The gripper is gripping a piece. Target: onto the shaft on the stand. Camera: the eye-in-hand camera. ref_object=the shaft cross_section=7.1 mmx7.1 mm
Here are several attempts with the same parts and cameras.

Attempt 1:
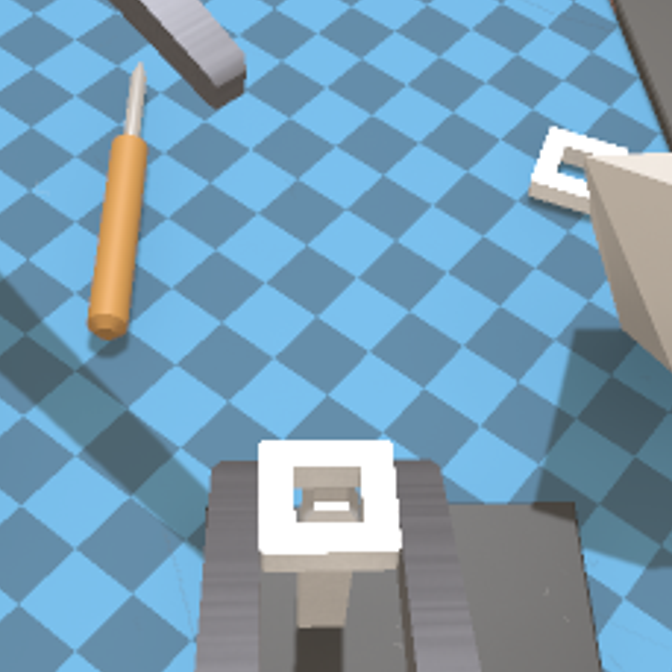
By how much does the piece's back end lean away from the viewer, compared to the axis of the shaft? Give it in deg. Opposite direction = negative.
6

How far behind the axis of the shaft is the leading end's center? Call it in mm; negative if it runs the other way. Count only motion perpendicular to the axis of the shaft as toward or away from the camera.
-3.5

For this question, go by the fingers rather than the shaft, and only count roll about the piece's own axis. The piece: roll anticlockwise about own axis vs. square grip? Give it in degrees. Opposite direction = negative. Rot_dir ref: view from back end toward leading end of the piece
0

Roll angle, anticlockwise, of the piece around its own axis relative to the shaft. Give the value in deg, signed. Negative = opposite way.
0
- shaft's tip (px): [331, 495]
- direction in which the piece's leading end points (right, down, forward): [-0.07, 0.61, 0.79]

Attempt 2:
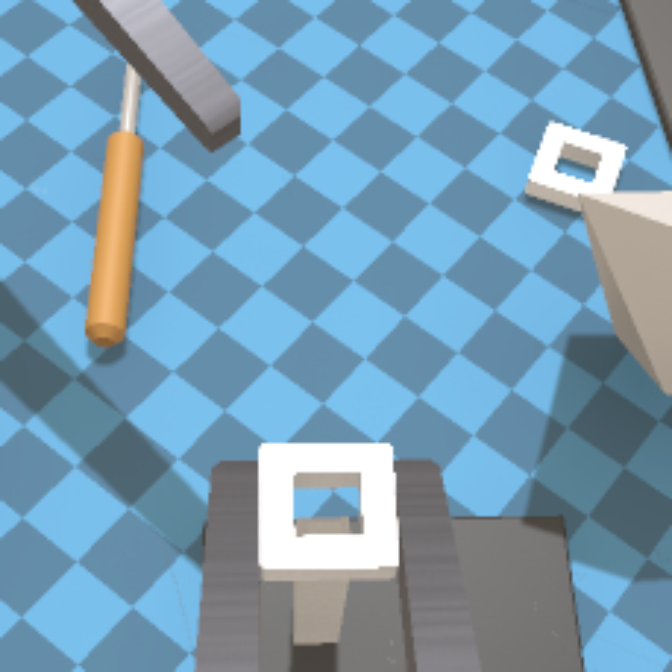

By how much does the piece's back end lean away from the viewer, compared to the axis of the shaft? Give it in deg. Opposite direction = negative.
0

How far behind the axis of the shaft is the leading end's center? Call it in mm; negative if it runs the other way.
0.0

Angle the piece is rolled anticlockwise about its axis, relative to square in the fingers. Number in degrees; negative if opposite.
0

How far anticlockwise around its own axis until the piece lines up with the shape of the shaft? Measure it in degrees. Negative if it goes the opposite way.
0
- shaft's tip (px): [324, 537]
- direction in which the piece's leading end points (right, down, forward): [-0.08, 0.45, 0.89]

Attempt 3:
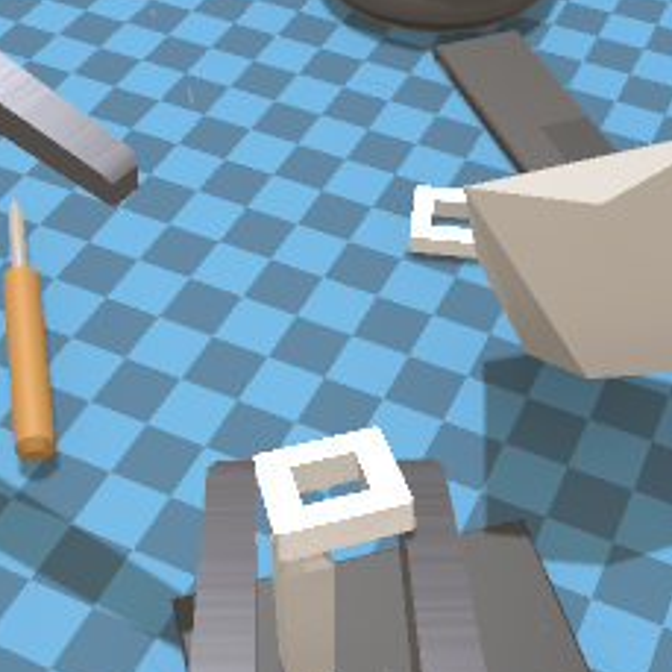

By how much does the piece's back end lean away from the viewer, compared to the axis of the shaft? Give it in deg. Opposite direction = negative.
17

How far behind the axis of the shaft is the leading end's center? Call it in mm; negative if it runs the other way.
-0.3

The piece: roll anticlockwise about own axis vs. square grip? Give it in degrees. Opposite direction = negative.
10

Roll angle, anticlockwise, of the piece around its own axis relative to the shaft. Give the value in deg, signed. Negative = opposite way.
-1
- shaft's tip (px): [301, 544]
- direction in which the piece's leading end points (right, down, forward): [0.11, 0.81, 0.58]

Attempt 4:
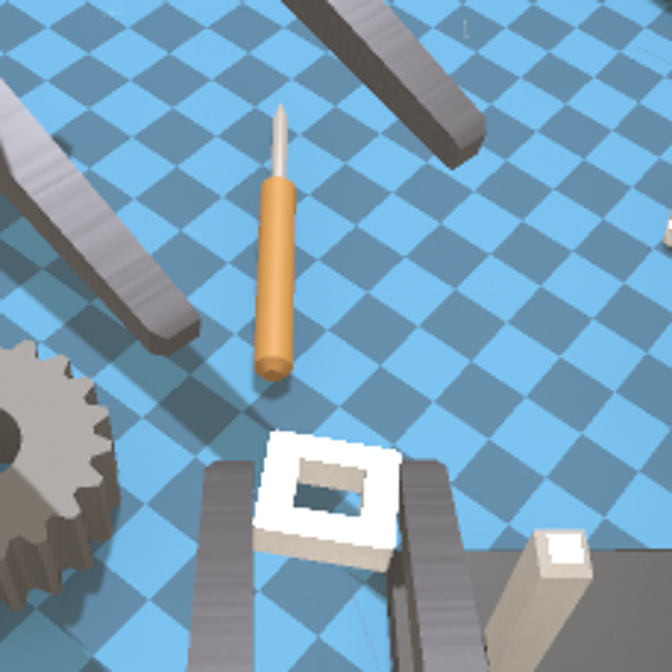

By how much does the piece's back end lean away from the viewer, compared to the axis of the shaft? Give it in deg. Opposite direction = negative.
14

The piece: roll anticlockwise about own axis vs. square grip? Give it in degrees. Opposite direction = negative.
-8

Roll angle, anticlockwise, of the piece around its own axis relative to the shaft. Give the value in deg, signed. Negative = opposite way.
-9
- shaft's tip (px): [565, 548]
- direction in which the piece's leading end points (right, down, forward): [-0.17, 0.70, 0.69]

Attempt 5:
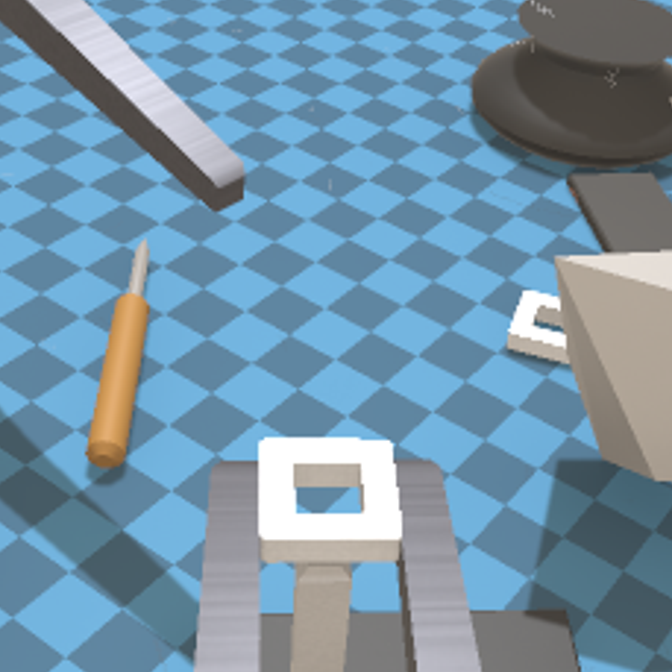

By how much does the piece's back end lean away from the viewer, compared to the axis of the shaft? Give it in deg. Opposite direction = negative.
0

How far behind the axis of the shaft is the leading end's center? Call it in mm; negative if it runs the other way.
0.1

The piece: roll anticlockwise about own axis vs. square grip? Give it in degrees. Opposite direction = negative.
0

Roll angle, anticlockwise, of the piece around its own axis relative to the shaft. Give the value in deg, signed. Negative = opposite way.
0
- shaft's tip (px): [324, 554]
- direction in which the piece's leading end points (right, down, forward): [-0.08, 0.71, 0.70]

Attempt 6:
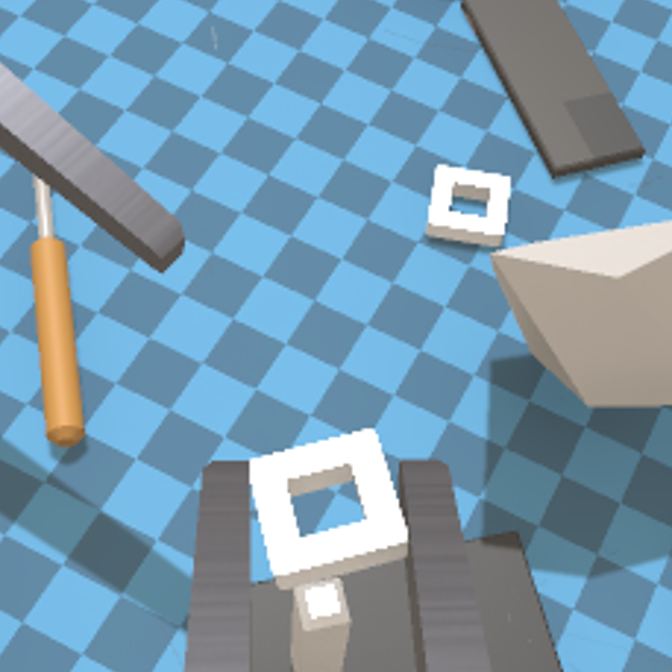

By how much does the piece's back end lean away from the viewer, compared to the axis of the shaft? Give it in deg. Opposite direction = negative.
4

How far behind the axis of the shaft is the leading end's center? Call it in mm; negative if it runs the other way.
2.0

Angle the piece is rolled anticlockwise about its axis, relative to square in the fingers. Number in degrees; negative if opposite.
11

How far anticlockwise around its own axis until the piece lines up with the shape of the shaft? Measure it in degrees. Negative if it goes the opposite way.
-1
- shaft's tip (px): [322, 601]
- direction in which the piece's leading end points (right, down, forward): [0.08, 0.52, 0.85]

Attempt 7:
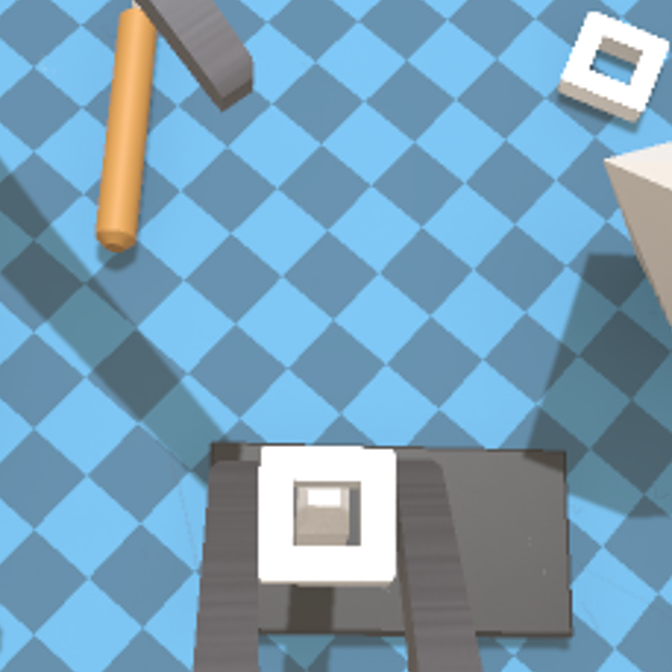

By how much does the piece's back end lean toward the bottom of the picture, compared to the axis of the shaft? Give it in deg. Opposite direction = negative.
0

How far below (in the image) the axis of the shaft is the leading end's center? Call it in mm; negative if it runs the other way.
3.5

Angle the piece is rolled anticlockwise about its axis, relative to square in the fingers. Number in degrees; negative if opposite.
-2

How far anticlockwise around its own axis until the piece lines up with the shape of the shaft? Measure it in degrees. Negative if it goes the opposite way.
0
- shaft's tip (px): [324, 506]
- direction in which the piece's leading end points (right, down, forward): [-0.05, 0.25, 0.97]
